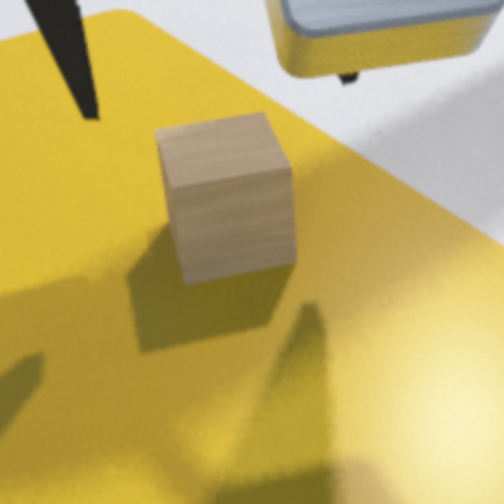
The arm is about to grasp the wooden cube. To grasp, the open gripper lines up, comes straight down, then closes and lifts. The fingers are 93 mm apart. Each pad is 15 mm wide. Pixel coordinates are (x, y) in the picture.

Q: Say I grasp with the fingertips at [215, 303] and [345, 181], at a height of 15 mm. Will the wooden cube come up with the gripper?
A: No.
